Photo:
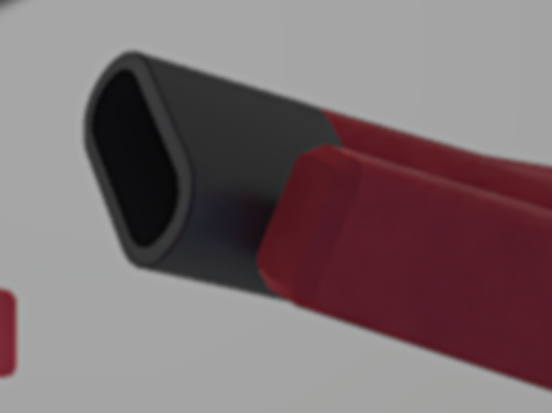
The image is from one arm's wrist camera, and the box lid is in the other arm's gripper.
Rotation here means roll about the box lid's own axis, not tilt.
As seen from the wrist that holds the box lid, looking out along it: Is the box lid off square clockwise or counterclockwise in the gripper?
Counterclockwise
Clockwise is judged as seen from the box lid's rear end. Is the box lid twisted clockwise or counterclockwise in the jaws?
Counterclockwise
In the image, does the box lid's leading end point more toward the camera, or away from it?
Toward
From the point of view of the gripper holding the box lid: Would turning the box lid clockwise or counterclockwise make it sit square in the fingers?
Clockwise
